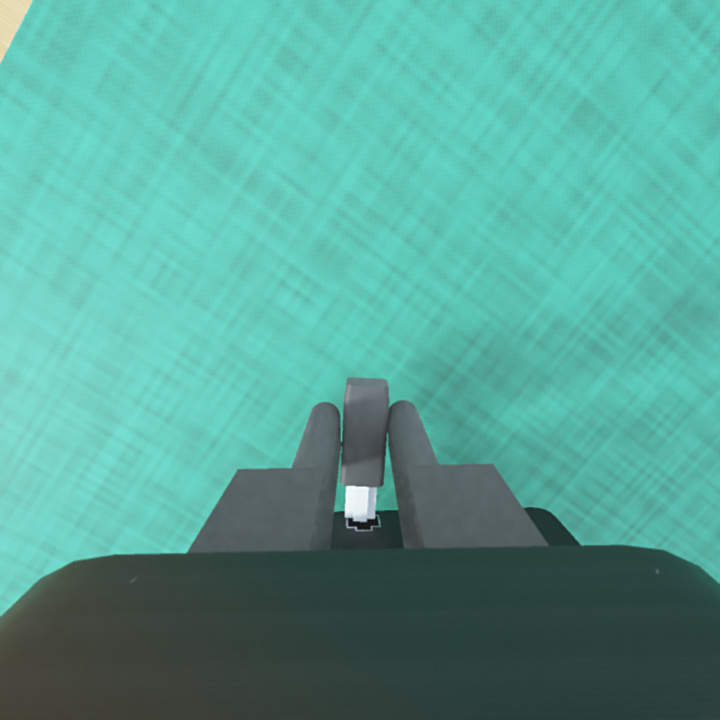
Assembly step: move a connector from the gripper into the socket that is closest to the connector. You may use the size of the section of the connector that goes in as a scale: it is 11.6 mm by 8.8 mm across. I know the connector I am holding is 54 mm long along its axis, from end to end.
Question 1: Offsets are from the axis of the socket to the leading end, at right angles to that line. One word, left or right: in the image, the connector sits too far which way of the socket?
left
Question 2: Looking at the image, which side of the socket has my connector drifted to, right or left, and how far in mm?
Left, 1.3 mm
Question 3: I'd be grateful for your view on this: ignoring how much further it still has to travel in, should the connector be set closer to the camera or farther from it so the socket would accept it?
closer
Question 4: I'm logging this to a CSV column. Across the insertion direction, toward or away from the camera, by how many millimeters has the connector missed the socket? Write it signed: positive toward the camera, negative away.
-4.6
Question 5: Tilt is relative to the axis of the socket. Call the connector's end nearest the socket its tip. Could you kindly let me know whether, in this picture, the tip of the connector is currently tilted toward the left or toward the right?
The tip is tilted toward the left.
